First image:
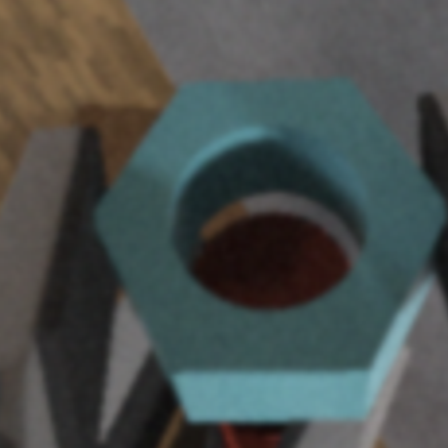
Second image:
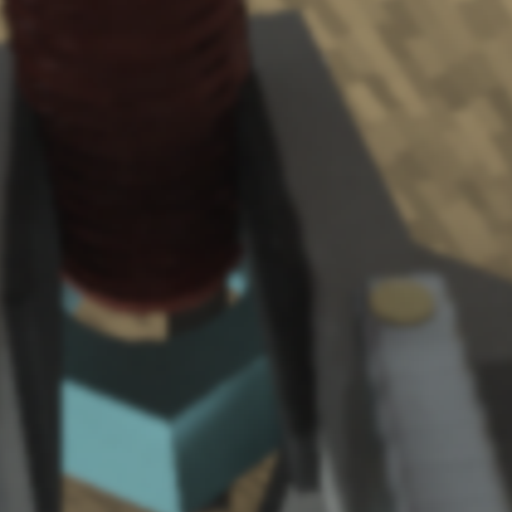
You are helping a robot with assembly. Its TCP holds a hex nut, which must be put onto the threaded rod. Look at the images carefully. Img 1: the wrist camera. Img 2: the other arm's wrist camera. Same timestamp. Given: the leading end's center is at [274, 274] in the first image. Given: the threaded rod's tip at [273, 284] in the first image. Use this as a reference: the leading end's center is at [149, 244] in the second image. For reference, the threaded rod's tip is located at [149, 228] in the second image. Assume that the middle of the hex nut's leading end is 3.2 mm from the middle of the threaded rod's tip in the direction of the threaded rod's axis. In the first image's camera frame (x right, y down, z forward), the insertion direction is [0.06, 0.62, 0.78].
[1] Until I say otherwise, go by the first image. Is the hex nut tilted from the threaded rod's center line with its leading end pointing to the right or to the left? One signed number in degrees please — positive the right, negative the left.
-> 1
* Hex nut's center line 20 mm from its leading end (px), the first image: [268, 214]
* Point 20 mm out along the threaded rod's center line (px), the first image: [269, 224]
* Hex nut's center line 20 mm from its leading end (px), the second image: [161, 343]
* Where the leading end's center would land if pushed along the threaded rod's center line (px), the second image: [147, 227]
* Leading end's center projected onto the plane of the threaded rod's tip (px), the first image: [275, 283]
